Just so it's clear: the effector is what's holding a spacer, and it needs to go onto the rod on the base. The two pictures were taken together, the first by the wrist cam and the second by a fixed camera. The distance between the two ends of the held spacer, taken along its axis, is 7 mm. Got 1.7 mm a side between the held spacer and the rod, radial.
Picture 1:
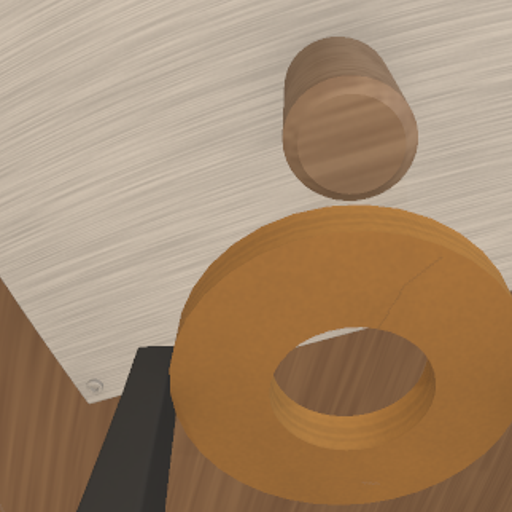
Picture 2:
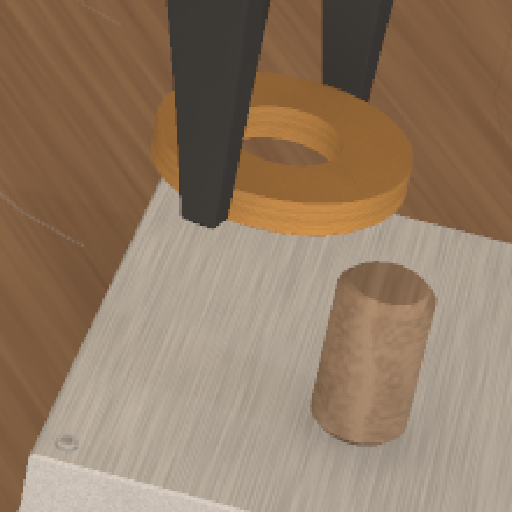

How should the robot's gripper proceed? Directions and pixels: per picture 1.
Shift the spacer 4.8 mm right and 25.8 mm closer to the camera. Then push it straight on.
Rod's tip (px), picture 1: (352, 145)
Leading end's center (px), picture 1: (349, 360)
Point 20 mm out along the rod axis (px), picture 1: (367, 212)
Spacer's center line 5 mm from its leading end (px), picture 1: (352, 384)
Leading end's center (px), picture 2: (278, 167)
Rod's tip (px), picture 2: (388, 282)
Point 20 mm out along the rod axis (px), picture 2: (410, 189)
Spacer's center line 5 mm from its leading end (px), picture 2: (283, 143)
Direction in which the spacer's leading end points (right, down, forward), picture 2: [-0.16, 0.89, 0.42]
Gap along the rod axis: 13.1 mm
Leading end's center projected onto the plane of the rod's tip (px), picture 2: (266, 227)
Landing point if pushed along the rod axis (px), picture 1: (343, 305)

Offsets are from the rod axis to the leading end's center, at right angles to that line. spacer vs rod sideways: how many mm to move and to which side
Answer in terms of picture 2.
24.3 mm, right

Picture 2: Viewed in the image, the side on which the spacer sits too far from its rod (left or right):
Left
